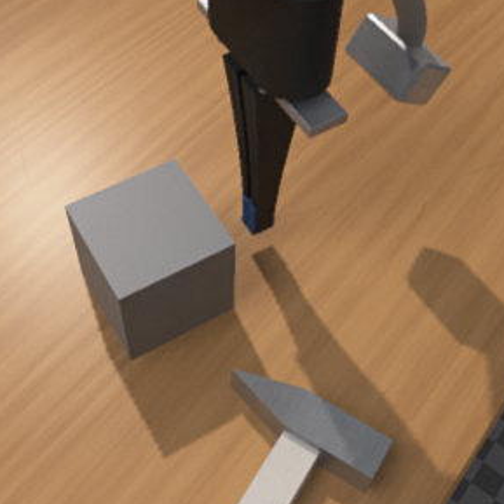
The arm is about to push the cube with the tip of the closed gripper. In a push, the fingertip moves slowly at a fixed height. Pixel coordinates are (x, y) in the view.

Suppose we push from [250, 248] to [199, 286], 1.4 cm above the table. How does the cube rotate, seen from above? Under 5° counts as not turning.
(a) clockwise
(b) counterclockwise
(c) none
a
